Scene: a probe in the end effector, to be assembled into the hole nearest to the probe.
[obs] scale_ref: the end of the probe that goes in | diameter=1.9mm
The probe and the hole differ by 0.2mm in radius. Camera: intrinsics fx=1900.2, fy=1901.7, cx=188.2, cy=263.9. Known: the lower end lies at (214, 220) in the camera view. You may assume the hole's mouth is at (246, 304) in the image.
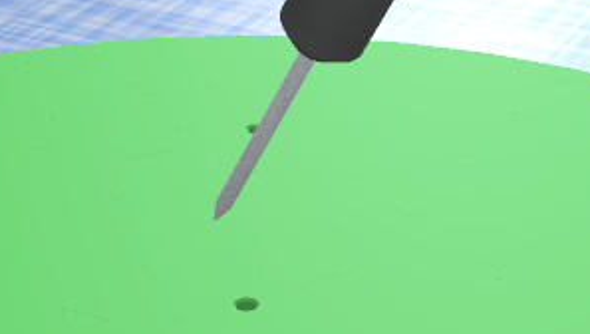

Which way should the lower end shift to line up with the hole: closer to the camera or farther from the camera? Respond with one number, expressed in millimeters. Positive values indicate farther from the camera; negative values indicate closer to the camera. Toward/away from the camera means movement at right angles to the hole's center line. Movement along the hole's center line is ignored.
-4.0
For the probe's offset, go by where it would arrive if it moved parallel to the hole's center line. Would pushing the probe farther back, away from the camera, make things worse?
Yes
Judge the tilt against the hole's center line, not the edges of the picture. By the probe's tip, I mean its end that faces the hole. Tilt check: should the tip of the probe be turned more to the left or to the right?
right
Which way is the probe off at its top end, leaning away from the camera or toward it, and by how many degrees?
Toward the camera, 19°
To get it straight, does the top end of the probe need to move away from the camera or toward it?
Away
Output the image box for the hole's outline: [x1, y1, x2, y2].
[236, 299, 256, 309]
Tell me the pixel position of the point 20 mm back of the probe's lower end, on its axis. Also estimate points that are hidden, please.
(285, 95)
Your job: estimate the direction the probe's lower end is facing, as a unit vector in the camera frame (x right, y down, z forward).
[-0.35, 0.62, 0.70]
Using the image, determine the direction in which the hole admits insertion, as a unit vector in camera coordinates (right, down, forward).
[0.03, 0.87, 0.49]
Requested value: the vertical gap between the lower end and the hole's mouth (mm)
8.4
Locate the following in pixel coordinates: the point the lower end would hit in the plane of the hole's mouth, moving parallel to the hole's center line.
(216, 286)
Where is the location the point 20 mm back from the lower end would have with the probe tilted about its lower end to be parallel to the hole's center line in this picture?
(210, 52)
